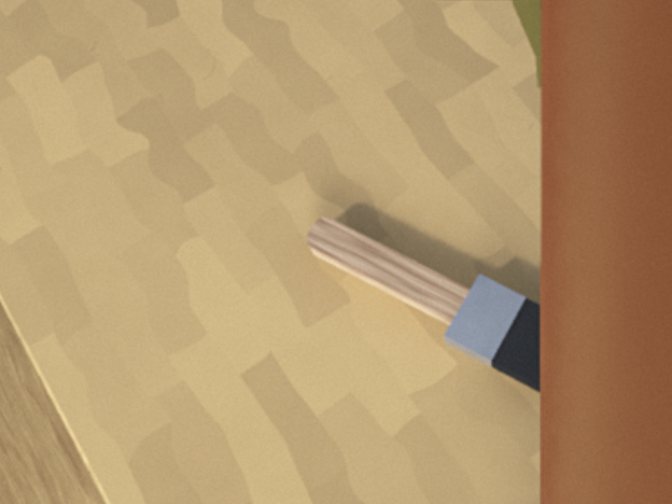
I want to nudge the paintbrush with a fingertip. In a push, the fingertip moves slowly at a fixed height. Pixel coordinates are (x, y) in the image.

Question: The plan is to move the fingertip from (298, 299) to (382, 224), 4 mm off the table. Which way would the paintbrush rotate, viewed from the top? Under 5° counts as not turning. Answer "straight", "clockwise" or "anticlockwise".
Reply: clockwise
